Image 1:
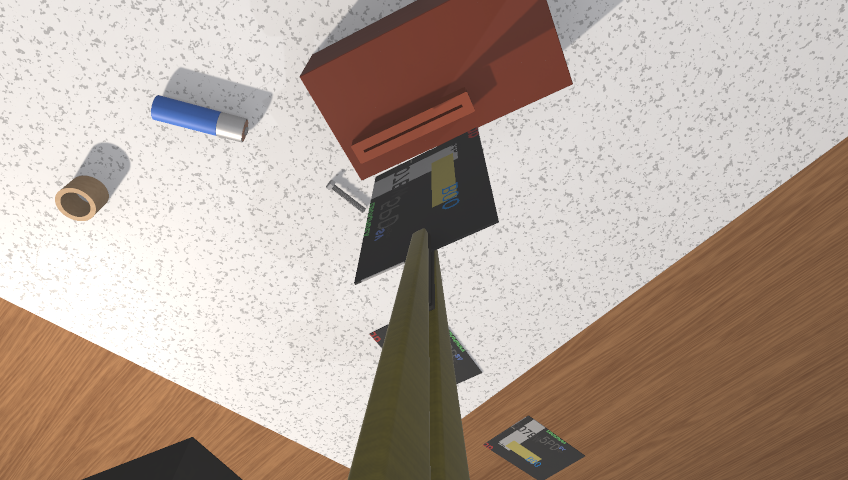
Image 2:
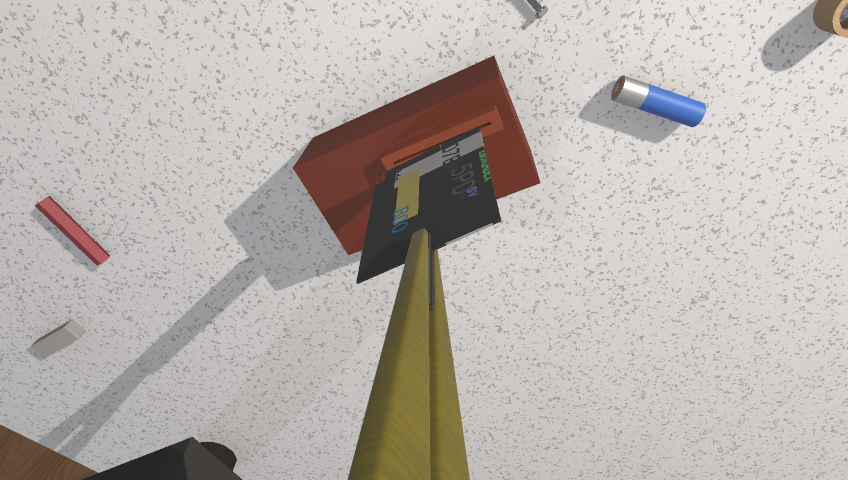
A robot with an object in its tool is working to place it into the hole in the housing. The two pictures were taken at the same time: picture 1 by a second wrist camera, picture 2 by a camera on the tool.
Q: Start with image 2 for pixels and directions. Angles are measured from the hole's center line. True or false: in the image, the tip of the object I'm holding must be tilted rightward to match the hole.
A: True
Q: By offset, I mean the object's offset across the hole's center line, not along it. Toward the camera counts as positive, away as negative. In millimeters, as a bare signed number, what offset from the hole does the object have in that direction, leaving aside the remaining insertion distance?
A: 3.5
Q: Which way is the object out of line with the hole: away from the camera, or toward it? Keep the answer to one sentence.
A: It is out of line toward the camera.
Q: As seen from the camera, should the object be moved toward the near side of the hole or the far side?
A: far
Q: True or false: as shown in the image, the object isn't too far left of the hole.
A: False
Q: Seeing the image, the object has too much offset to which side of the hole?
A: The left
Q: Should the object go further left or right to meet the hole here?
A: right
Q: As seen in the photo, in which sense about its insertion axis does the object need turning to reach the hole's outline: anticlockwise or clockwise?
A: clockwise
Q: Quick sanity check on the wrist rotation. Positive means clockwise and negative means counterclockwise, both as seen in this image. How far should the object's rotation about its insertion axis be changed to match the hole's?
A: 3°
